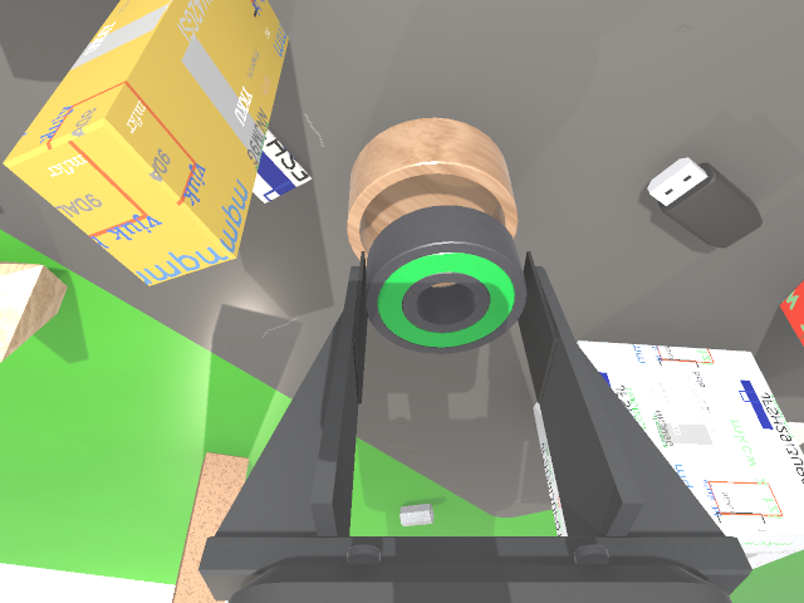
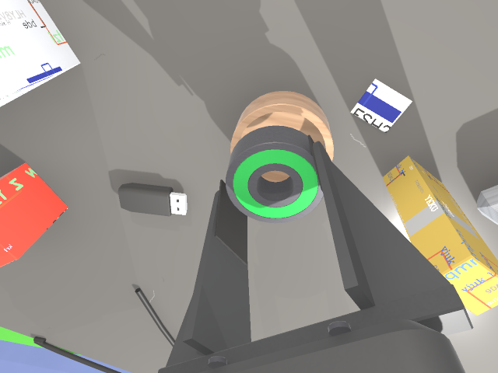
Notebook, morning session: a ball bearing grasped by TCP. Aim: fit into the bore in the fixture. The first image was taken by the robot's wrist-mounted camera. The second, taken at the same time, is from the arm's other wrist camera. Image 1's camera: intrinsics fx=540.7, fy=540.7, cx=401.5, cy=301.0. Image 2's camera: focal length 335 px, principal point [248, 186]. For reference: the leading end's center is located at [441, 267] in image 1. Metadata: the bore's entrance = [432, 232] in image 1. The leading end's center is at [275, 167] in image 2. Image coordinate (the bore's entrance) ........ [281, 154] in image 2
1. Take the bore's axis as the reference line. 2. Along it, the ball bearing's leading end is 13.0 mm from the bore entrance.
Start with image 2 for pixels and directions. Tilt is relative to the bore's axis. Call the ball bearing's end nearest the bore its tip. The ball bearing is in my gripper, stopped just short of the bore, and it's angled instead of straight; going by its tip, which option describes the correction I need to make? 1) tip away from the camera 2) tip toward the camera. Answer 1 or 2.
1
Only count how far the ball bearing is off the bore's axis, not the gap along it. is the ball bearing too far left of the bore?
yes
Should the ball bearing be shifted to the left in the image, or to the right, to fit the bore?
It should be shifted to the right.
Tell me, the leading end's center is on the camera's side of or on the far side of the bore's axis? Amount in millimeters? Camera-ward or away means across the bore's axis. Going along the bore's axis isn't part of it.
0.5 mm to the far side
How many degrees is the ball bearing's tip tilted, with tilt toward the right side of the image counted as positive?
-2.5°
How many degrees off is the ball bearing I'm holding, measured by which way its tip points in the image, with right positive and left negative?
-2.5°
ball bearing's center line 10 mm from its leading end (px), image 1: [444, 292]
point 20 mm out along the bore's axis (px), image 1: [436, 284]
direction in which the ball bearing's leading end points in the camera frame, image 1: [-0.02, -0.72, 0.69]
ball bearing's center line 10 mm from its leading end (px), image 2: [275, 180]
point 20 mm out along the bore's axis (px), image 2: [279, 174]
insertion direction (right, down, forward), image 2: [0.11, -0.53, 0.84]
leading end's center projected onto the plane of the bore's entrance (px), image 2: [276, 154]
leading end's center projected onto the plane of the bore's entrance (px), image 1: [438, 234]
